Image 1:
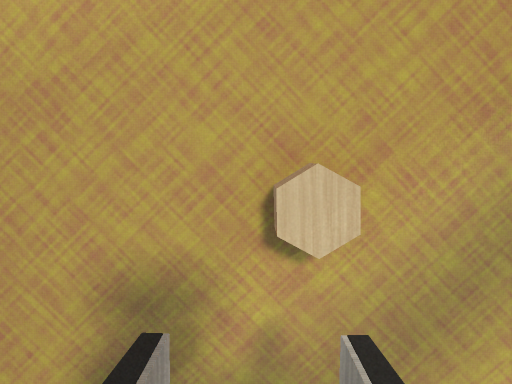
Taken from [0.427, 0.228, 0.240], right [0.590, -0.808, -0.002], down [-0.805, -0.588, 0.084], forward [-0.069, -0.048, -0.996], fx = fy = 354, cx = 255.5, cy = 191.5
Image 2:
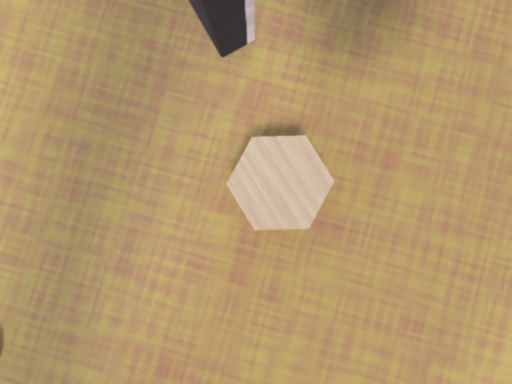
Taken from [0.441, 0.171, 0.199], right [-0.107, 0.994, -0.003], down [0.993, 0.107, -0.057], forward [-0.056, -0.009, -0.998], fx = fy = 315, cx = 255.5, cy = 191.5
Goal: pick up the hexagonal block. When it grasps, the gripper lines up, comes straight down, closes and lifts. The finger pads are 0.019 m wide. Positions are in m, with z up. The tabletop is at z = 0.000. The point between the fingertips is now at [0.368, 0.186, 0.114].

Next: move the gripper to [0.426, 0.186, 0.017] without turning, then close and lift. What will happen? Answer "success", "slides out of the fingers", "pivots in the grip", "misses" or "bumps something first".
success
